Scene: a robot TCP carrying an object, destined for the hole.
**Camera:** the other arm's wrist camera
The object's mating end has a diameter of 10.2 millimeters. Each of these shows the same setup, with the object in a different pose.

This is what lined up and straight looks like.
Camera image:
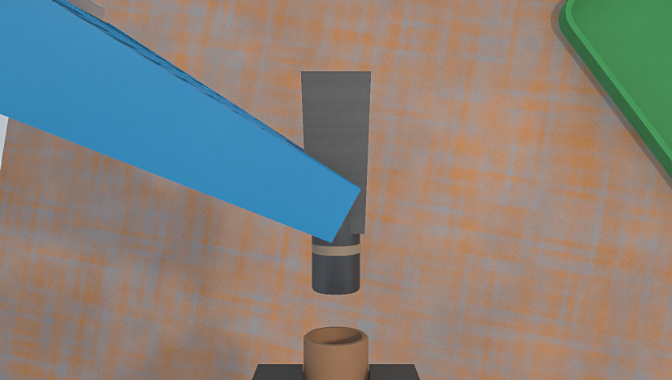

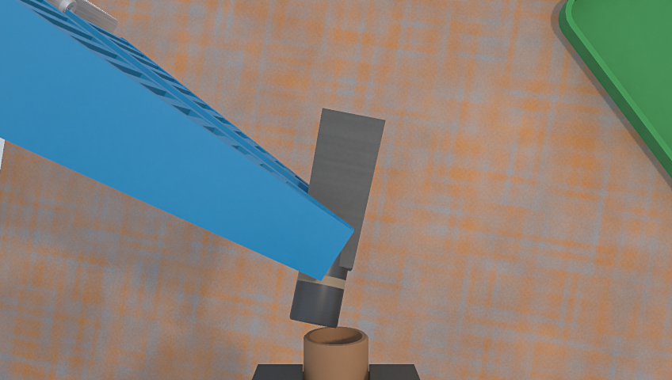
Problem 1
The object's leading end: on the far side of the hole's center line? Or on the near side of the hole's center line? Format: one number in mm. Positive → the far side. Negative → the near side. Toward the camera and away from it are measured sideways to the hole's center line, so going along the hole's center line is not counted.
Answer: -2.3
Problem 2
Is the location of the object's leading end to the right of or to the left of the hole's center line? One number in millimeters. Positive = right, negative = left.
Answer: -4.8
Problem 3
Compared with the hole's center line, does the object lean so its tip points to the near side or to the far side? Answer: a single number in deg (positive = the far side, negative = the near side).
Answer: -16
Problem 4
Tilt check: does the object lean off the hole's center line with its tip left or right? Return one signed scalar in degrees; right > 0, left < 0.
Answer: -11
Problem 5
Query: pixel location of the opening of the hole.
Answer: (336, 335)
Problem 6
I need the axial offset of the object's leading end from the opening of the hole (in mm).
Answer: 3.4 mm

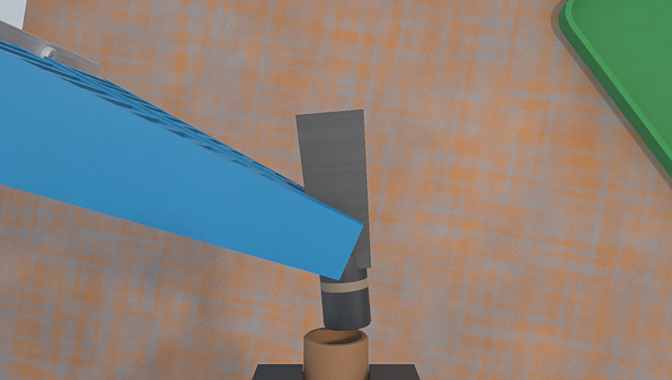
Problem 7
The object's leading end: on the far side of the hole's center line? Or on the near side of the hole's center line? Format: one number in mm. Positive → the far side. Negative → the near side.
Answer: 0.9
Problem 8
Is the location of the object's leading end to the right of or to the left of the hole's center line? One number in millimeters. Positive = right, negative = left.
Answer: 2.5
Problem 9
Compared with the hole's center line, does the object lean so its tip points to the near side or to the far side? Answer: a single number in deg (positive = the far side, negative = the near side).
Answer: -2
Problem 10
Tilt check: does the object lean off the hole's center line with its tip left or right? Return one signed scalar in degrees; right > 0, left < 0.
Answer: 5
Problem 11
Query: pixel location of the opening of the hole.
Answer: (336, 335)
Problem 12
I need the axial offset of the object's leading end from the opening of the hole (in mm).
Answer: 2.2 mm

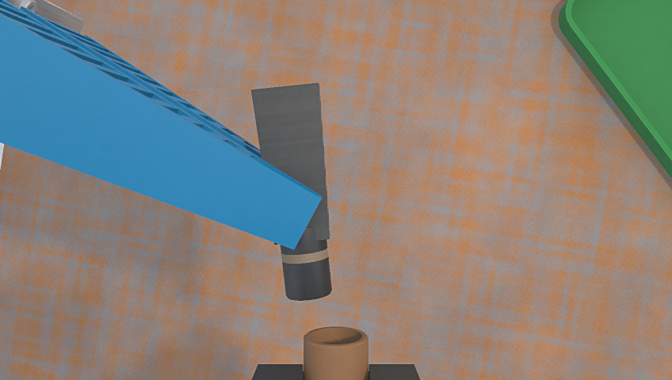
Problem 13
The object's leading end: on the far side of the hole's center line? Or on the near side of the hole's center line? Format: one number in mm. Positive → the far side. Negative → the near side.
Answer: 4.7
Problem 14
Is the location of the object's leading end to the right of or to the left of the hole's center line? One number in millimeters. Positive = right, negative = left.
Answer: -5.8
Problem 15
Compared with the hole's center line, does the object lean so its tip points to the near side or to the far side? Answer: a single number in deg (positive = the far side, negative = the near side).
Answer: 1
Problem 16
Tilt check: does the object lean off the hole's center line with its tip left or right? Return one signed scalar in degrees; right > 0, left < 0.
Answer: 6
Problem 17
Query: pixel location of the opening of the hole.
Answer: (336, 335)
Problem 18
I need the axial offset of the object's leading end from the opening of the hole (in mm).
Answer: 7.8 mm

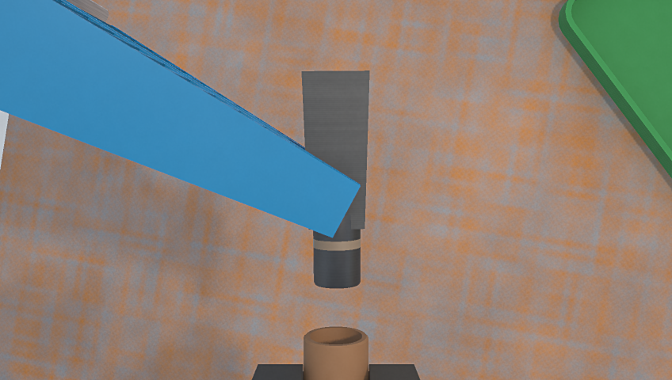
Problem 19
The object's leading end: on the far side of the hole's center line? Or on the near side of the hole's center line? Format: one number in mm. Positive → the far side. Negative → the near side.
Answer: 3.3
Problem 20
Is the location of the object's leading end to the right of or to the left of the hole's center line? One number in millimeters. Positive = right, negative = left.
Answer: 0.3
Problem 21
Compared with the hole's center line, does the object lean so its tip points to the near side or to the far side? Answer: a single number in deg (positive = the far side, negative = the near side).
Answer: 0
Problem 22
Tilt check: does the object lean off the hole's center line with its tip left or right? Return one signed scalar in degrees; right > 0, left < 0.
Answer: 0
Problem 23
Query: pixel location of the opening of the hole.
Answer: (336, 335)
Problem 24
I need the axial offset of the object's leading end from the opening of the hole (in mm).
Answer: 10.5 mm

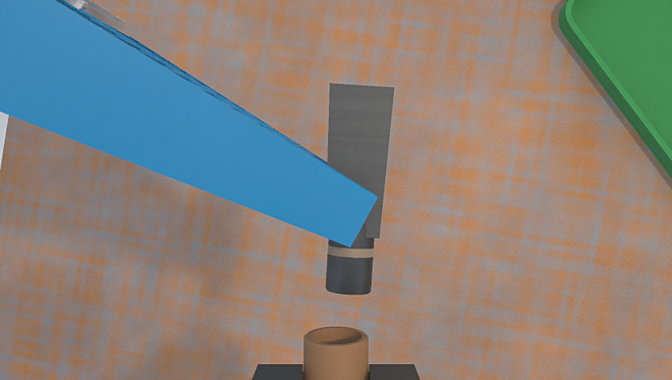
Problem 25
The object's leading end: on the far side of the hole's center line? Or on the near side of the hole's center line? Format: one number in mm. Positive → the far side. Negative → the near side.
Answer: 6.3
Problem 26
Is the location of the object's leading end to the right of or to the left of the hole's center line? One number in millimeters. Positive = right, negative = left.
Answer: 2.6
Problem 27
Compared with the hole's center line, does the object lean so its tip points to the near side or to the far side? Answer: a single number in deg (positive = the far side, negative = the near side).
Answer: -4
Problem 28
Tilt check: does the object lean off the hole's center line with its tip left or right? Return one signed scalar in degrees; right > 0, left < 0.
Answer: -4
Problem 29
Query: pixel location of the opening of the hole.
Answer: (336, 335)
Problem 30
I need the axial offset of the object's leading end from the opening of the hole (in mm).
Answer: 8.1 mm
